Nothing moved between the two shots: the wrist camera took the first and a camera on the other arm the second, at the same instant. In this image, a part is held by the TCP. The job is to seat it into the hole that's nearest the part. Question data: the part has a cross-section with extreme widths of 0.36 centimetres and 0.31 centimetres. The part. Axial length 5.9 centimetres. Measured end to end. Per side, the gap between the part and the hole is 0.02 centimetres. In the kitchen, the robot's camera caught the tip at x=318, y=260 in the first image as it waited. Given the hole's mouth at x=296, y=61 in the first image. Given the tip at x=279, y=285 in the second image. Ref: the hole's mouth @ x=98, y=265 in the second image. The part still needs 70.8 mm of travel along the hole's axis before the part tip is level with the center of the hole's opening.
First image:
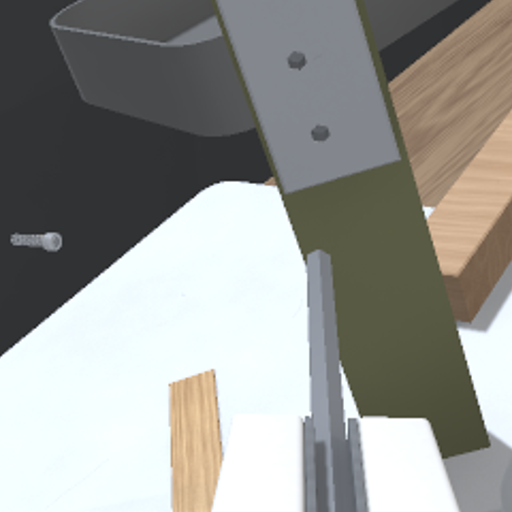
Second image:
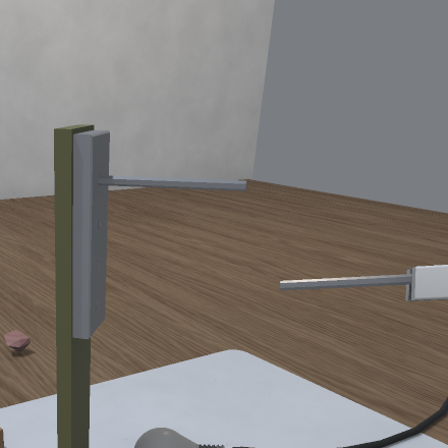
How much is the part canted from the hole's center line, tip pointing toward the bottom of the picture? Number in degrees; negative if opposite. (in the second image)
+8

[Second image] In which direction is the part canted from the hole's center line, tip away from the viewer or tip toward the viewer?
away

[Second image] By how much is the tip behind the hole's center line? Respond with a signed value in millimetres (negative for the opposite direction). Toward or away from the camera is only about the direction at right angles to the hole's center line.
-1.1

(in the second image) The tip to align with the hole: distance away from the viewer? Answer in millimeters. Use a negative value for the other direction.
+1.1

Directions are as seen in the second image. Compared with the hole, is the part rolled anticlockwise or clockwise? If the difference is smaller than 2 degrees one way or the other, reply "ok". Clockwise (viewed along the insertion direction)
clockwise

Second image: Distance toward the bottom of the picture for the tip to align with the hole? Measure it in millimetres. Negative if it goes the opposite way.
-1.9

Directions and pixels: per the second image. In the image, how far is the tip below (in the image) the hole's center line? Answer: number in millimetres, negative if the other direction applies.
+1.9
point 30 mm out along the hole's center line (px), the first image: x=306, y=123
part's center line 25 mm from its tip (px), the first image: x=323, y=354
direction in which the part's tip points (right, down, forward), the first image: [0.03, -0.32, 0.95]
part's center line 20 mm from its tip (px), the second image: x=338, y=282
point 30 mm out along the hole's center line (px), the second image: x=171, y=271
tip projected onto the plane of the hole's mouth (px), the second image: x=96, y=270
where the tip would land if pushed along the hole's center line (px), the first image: x=291, y=70
